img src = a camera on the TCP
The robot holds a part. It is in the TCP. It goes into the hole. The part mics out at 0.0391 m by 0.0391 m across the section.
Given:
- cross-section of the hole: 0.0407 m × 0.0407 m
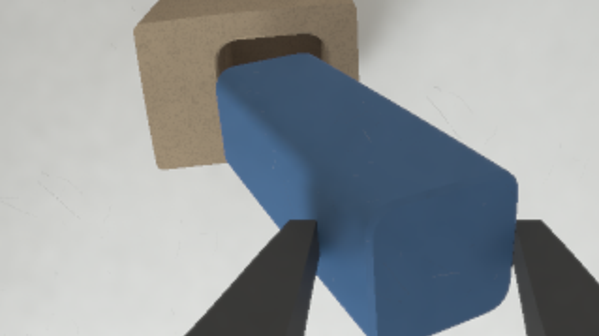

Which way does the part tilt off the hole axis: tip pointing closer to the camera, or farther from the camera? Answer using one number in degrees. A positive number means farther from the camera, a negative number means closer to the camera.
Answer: +4

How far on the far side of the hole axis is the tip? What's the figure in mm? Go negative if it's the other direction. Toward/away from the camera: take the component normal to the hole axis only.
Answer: +3.6

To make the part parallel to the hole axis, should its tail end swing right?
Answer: no

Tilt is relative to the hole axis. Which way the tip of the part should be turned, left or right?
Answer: It should be turned to the right.

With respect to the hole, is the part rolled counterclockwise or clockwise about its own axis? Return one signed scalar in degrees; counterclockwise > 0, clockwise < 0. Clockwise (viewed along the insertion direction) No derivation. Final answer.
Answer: 0
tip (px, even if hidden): [271, 110]
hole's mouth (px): [274, 89]
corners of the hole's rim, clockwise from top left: [214, 42], [325, 32], [331, 133], [227, 143]
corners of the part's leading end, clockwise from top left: [216, 72], [315, 52], [321, 146], [229, 169]
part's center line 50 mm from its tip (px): [328, 160]
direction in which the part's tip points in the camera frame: [-0.52, -0.45, 0.73]
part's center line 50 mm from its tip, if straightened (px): [269, 173]
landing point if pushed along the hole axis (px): [272, 98]
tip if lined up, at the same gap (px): [274, 101]
